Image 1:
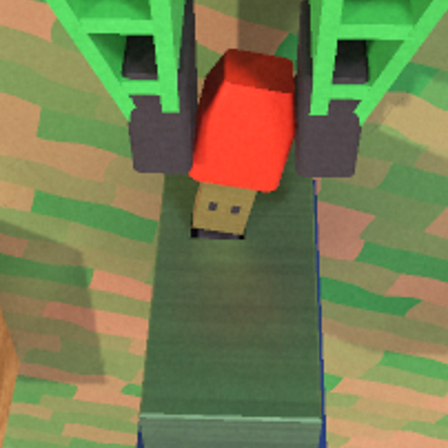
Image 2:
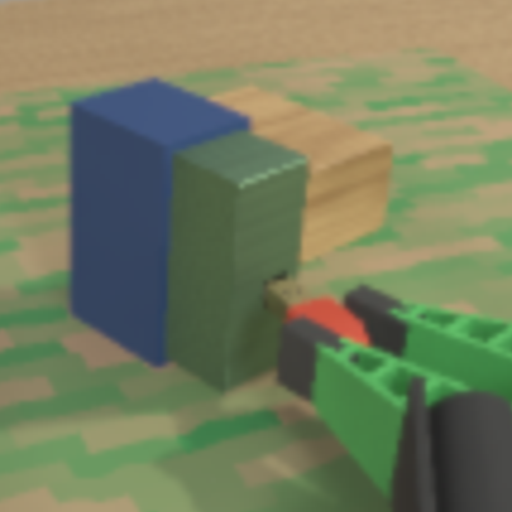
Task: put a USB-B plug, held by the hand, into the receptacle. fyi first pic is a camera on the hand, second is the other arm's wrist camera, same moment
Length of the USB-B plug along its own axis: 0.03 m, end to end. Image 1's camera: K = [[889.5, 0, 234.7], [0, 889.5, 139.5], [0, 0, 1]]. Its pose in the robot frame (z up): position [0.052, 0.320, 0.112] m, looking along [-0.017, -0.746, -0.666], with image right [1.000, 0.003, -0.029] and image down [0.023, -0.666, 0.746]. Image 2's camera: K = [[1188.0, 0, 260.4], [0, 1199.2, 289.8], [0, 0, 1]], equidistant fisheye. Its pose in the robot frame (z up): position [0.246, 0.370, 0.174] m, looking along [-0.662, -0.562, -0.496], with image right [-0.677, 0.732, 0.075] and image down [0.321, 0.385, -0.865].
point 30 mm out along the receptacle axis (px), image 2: (367, 340)
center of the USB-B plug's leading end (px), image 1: (217, 214)

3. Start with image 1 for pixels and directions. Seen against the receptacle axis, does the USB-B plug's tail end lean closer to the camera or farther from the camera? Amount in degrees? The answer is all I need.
4.2° farther

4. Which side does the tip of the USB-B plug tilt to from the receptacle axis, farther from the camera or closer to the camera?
closer
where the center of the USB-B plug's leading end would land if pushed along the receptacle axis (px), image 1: (218, 218)
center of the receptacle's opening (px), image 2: (273, 290)
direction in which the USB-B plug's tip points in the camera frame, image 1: [-0.20, 0.71, 0.68]
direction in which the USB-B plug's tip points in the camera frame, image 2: [-0.58, -0.51, 0.64]
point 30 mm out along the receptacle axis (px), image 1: (216, 85)
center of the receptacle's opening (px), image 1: (218, 218)
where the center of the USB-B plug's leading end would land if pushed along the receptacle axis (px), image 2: (274, 291)
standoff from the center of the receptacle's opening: 1.0 mm
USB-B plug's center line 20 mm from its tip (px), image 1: (244, 124)
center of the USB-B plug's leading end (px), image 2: (276, 292)
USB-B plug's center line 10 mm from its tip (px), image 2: (300, 313)

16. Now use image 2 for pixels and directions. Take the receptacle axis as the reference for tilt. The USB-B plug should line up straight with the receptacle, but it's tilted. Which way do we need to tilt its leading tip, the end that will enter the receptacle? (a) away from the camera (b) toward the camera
b

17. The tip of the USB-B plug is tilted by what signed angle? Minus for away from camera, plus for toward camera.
-6.4°
